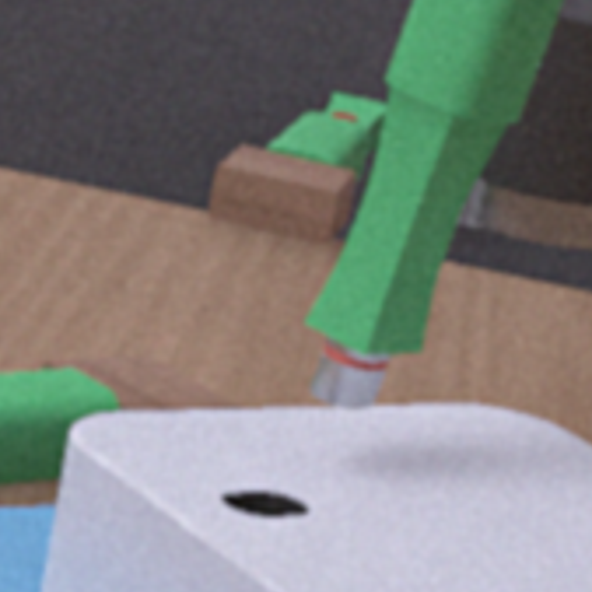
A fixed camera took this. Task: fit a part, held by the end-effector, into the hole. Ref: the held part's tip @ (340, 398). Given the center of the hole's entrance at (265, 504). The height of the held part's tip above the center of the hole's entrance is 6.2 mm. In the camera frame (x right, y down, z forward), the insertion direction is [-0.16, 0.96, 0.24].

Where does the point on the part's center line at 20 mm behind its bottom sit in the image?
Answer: (422, 178)
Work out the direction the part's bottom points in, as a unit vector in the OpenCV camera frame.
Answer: [-0.31, 0.92, 0.22]
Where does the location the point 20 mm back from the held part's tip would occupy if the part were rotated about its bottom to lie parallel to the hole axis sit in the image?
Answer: (386, 170)
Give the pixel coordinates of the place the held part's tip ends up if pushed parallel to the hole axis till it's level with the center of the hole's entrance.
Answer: (326, 467)
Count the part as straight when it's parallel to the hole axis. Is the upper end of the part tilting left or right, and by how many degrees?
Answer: Right, 9 degrees
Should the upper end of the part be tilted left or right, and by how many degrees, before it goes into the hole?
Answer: Left, 9 degrees
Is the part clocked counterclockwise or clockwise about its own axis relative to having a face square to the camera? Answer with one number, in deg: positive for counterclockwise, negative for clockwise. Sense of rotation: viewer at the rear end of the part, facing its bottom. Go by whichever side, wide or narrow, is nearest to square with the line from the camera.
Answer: -30
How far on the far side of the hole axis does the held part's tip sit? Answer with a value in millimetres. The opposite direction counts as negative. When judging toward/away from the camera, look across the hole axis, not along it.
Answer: 12.2
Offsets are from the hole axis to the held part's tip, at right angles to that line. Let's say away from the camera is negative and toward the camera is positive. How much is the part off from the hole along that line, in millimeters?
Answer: -12.2 mm
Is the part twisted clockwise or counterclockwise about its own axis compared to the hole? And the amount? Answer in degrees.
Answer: 19° counterclockwise
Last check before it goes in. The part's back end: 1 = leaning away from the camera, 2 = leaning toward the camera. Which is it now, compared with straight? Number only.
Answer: 1
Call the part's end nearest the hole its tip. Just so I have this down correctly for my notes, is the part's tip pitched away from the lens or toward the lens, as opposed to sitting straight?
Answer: Toward
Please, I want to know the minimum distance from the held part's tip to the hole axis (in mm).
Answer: 13.0
